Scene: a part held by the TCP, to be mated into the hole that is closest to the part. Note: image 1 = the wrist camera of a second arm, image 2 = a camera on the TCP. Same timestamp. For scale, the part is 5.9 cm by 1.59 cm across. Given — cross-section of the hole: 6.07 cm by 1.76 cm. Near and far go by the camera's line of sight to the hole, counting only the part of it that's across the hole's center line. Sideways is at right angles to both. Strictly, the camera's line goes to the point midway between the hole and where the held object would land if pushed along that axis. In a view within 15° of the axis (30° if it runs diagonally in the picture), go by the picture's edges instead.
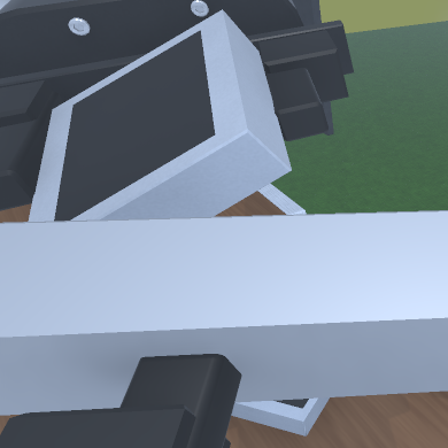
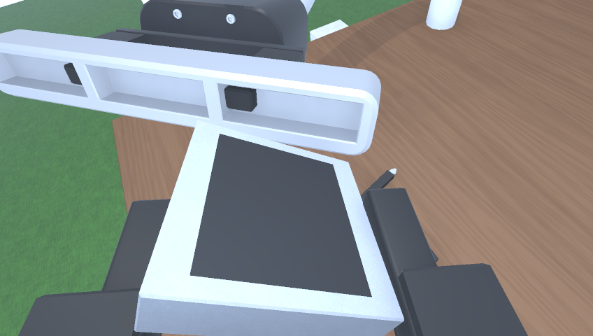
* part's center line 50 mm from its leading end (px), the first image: (160, 99)
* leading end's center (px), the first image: (163, 215)
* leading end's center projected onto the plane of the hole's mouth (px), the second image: (286, 133)
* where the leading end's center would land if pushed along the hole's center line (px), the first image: (130, 284)
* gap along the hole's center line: 19.1 mm
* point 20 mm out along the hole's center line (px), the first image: (146, 184)
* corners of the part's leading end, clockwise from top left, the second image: (199, 120), (346, 161), (330, 187), (191, 153)
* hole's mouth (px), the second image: (285, 113)

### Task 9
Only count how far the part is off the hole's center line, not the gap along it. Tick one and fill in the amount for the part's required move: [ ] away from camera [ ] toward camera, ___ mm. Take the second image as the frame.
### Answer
Toward camera, 8.2 mm

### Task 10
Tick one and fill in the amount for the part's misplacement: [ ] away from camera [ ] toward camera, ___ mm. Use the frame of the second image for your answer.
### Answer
Away from camera, 8.2 mm
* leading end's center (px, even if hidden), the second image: (272, 158)

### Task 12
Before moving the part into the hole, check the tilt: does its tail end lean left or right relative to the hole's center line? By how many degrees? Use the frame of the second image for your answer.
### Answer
right, 19°

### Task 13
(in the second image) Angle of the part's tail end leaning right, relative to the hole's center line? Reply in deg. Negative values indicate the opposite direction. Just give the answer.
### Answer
19
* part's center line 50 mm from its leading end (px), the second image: (277, 277)
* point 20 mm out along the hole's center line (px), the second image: (269, 138)

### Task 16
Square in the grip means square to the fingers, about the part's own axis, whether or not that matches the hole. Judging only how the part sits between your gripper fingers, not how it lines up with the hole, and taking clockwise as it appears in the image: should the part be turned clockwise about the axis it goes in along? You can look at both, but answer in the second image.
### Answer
No

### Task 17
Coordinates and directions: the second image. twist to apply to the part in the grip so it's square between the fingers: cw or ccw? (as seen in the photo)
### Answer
ccw
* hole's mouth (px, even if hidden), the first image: (106, 258)

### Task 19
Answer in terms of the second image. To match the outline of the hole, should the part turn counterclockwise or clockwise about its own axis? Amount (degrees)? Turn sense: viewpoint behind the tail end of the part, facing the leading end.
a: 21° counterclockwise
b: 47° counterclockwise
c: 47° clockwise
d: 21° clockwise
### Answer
a

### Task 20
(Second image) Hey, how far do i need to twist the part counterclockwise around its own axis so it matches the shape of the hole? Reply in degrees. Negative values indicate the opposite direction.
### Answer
21

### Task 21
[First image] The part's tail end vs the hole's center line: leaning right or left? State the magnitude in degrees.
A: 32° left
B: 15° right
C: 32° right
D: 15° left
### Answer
D

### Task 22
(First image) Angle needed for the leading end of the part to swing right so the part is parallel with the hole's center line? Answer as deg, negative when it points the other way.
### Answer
-15
